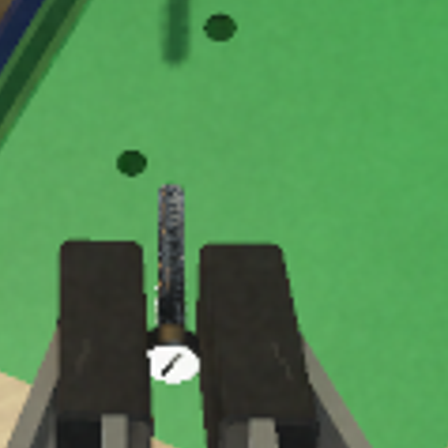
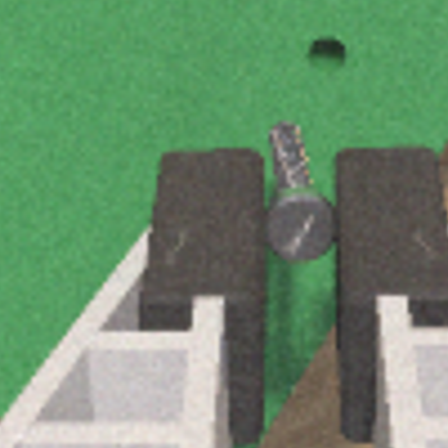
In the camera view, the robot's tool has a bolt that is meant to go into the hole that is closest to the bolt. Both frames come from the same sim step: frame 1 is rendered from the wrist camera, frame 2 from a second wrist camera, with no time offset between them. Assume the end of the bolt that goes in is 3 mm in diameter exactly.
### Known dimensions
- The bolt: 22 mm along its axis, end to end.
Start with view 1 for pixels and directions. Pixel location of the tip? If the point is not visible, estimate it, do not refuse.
(171, 191)
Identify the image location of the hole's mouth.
(131, 163)
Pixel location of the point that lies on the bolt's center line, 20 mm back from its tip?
(171, 344)
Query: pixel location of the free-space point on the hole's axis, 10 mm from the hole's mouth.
(134, 218)
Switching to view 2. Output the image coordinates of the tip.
(285, 135)
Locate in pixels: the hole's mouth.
(327, 55)
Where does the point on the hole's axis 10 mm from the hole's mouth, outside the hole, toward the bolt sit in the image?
(329, 100)
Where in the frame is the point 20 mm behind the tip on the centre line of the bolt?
(298, 219)
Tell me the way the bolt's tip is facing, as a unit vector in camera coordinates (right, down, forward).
[-0.05, -0.41, 0.91]
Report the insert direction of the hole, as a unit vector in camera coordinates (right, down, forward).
[0.00, -0.53, 0.85]
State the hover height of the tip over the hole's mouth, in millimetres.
9.8 mm
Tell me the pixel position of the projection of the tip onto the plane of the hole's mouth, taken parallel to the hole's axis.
(285, 89)
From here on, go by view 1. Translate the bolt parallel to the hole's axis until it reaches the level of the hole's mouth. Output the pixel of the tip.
(165, 138)
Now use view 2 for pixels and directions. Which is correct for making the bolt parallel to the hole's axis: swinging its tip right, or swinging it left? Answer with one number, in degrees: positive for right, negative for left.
3
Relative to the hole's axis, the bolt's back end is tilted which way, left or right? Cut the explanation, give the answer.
Right
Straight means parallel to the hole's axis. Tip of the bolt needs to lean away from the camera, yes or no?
No
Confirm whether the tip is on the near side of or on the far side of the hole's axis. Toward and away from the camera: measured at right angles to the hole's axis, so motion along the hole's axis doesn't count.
Far side
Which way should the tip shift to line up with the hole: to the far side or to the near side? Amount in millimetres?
Near side, 3.5 mm
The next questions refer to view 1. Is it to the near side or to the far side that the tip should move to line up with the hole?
Far side
